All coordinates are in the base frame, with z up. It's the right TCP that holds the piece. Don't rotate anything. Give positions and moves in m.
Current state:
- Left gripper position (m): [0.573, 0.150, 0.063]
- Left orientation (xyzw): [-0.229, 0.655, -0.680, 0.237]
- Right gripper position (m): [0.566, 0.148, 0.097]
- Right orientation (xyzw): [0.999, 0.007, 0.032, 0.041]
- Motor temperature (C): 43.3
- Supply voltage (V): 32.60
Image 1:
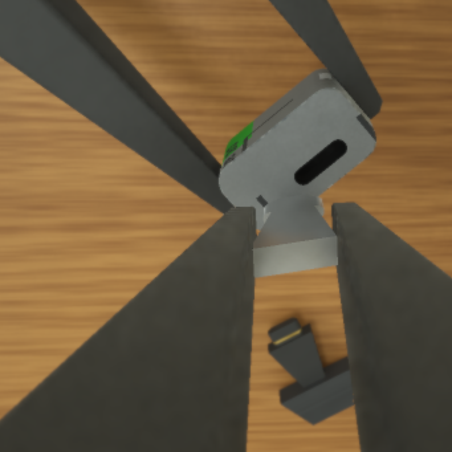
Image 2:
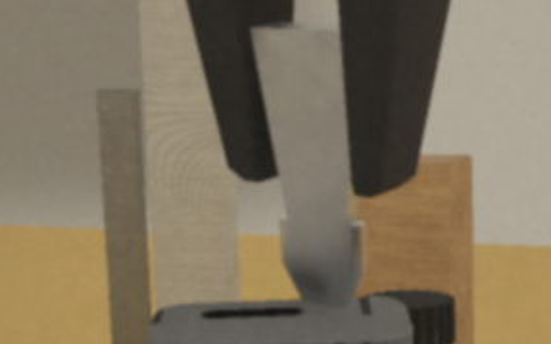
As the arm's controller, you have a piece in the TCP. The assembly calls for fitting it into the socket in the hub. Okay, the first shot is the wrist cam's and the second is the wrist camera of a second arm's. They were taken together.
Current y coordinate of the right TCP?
0.148 m

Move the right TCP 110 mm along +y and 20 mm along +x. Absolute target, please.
[0.586, 0.258, 0.097]
